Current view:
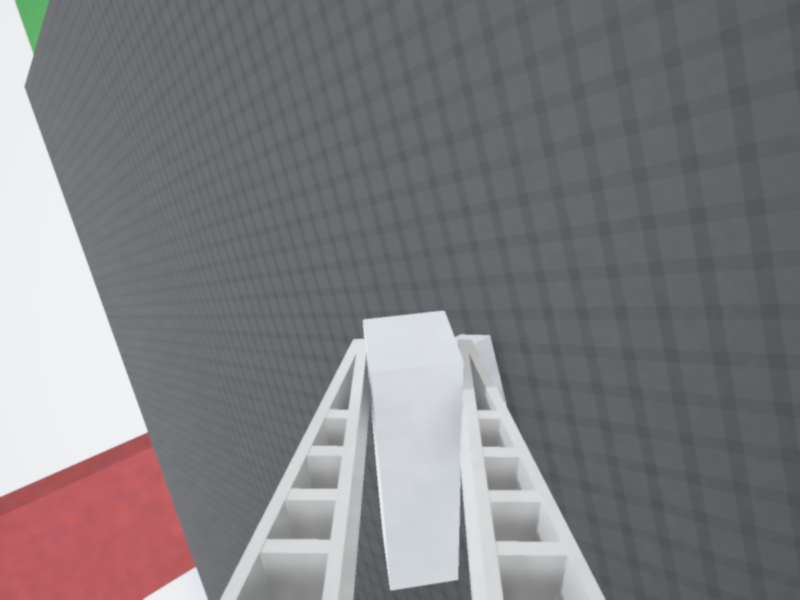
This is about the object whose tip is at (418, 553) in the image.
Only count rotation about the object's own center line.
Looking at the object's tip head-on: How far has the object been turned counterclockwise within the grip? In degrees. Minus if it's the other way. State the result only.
-9
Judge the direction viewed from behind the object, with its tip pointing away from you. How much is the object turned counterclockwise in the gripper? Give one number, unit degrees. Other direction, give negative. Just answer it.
+9
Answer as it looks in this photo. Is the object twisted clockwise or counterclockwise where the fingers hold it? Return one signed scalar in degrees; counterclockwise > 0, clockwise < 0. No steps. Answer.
+9
